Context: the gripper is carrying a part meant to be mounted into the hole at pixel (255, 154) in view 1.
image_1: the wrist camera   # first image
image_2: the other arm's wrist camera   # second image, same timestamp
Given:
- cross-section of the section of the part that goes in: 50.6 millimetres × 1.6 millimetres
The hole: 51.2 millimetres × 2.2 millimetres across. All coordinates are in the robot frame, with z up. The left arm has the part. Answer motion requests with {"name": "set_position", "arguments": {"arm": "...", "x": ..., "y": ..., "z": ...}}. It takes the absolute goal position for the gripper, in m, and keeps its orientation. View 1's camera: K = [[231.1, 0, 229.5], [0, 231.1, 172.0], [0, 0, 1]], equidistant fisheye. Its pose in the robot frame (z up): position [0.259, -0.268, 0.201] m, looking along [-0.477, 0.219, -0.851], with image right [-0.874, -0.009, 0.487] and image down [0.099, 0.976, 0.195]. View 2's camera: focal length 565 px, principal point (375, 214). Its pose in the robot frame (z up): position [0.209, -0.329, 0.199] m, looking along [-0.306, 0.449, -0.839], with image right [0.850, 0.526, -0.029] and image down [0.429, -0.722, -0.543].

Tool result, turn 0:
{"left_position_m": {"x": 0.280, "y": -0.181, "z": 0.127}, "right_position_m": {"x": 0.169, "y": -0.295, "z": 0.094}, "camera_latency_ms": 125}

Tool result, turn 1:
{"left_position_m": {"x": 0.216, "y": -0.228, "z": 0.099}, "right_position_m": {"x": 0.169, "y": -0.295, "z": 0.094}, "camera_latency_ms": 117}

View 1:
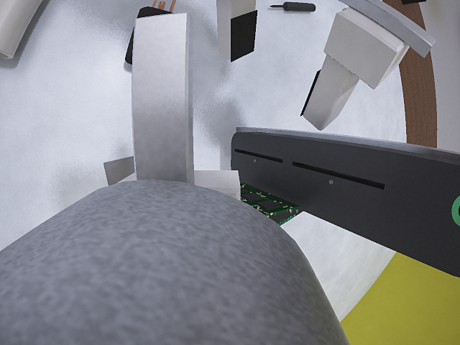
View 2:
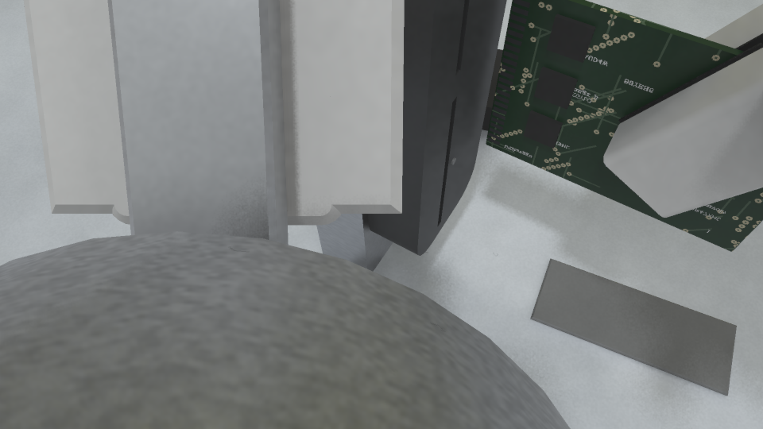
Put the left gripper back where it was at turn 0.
{"name": "set_position", "arguments": {"arm": "left", "x": 0.280, "y": -0.181, "z": 0.127}}
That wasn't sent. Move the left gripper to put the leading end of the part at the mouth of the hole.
{"name": "set_position", "arguments": {"arm": "left", "x": 0.214, "y": -0.248, "z": 0.082}}
